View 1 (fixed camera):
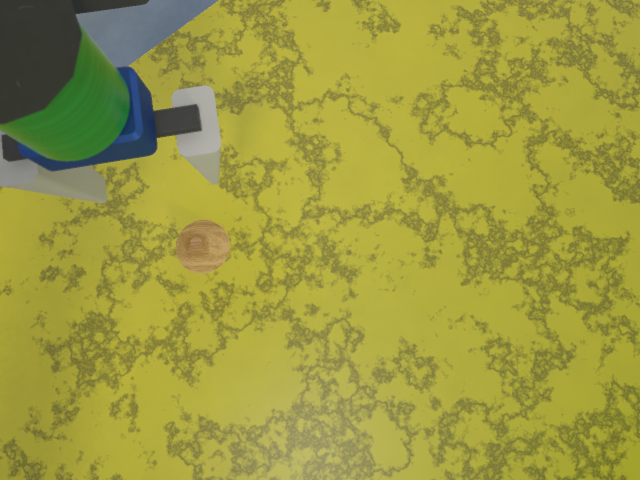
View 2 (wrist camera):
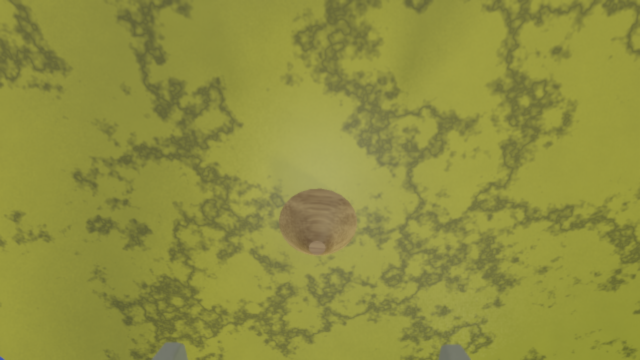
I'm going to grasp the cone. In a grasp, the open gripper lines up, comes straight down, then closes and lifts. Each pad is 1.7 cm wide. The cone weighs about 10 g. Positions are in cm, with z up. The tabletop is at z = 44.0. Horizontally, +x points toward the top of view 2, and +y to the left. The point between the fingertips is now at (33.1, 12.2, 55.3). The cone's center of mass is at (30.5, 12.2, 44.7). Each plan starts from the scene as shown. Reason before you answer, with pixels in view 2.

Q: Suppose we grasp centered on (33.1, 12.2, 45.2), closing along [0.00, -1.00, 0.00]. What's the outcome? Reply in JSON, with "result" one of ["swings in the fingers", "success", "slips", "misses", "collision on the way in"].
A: Open fingertips: (255, 194) and (381, 194)
Their height above the table: 1.2 cm
Way in: clear.
Between the pads: nothing. They close 0.3 cm to the side of it.
Answer: {"result": "misses"}

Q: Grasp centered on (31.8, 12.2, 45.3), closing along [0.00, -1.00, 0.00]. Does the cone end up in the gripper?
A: Open fingertips: (256, 215) and (380, 216)
Their height above the table: 1.3 cm
Way in: clear.
The fingers overlap it by 1.2 cm from their tips.
They meet a corner or a slope.
That's too steep for friction to hold.
Answer: No.
